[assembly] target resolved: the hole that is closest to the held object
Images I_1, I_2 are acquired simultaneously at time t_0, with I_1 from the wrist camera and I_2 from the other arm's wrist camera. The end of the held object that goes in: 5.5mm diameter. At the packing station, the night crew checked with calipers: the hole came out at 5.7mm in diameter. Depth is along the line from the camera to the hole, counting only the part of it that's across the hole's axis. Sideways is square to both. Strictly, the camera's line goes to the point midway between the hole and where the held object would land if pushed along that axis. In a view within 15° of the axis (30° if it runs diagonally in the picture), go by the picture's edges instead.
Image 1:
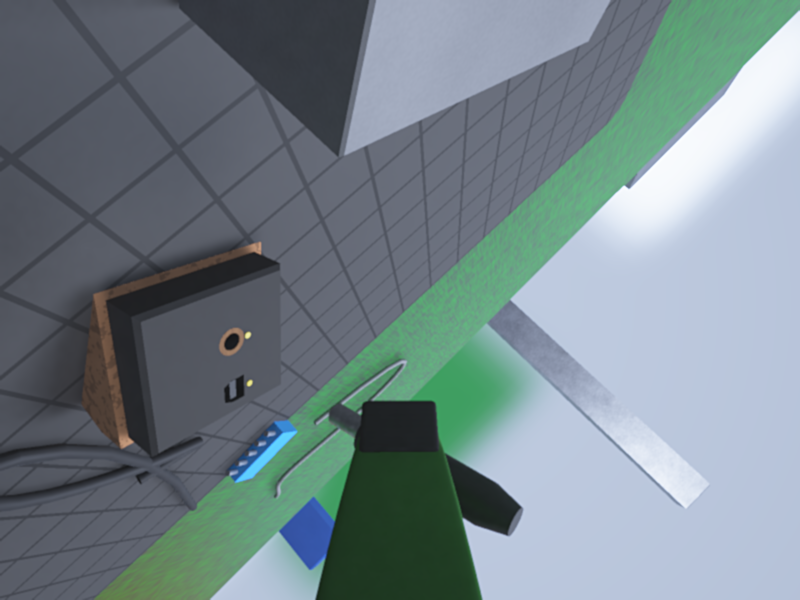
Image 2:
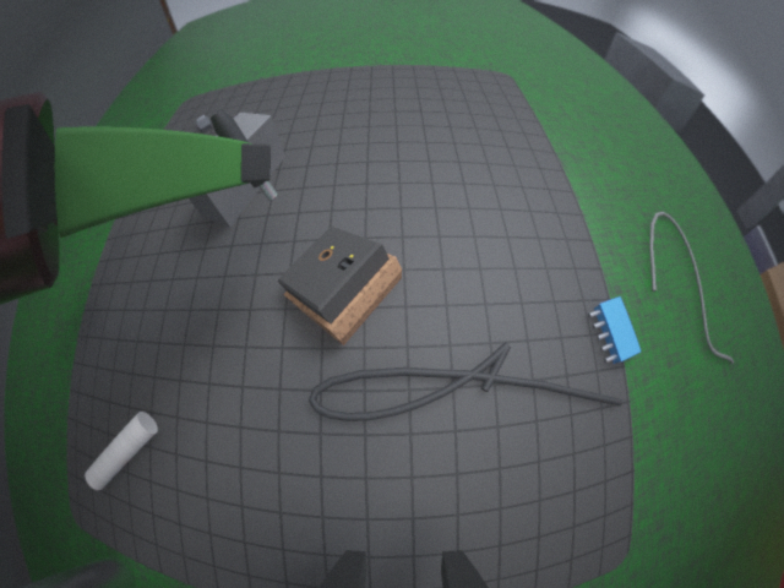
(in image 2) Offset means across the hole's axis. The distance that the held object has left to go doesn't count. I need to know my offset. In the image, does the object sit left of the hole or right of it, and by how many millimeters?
Left of it, 5 mm
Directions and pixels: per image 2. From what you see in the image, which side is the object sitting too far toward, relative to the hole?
The left
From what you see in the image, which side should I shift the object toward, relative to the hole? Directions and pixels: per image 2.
The right
